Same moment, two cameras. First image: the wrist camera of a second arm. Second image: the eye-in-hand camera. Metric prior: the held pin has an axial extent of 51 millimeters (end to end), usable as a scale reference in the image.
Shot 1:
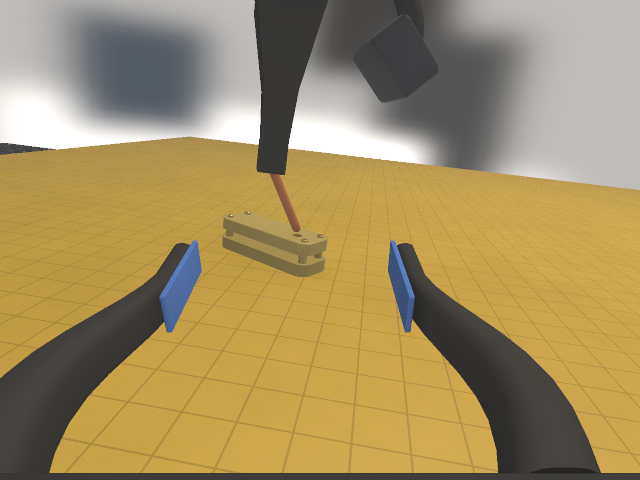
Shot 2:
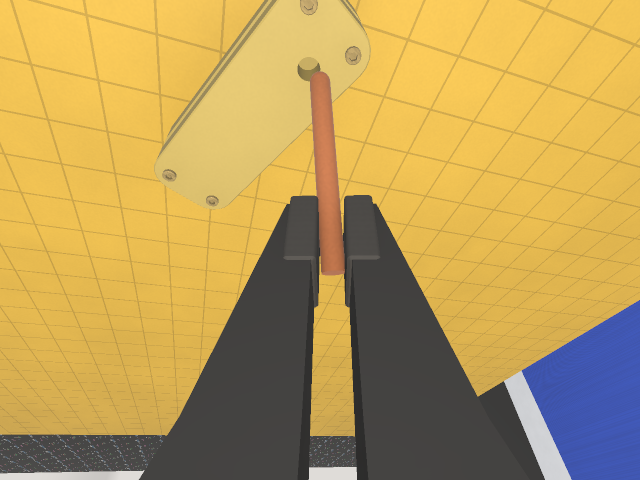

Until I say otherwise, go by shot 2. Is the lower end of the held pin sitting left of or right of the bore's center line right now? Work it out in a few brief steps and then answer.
Tip at [319, 74], bore at [308, 69]
Gap along the axis ≈ 3.2 mm
Pushed straight in, it lands at [318, 69]
Its miss has a component of 9.9 px right
Scale that way ≈ 3.85 px/mm
Offset = 9.9 / 3.85 = 2.6 mm
Answer: right
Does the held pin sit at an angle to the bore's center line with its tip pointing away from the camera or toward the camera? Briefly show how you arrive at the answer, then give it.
If it were straight, the held pin would be seen about 21° from end-on
It's seen about 47° from end-on
Its tail end leans 47 - 21 = 26° away from the camera, so its tip points toward the camera
Answer: toward
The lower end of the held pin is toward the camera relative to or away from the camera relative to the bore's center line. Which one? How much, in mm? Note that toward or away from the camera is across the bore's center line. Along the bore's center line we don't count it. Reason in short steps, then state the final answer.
Shot 2: tip at [319, 74], bore at [308, 69]
Shot 1: tip at [297, 231], bore at [297, 235]
Let g be the gap along the axis, d the offset away from shot 2's camera, and s the offset to the right in shot 2
s ≈ 2.6 mm
In shot 2 it looks 1.4 mm out along the axis: 0.35 g + 0.94 d - 0.03 s = 1.4
In shot 1 it looks 2.3 mm out along the axis: 0.96 g - 0.06 d - 0.28 s = 2.3
Solving: g = 3.2 mm, d = 0.4 mm
Answer: away, 0.4 mm
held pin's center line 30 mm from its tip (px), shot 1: [279, 186]
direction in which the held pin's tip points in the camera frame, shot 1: [0.34, 0.88, 0.34]
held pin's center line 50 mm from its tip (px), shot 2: [333, 266]
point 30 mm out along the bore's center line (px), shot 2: [314, 127]
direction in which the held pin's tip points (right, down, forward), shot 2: [-0.06, -0.96, 0.28]
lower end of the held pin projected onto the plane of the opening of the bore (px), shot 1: [297, 236]
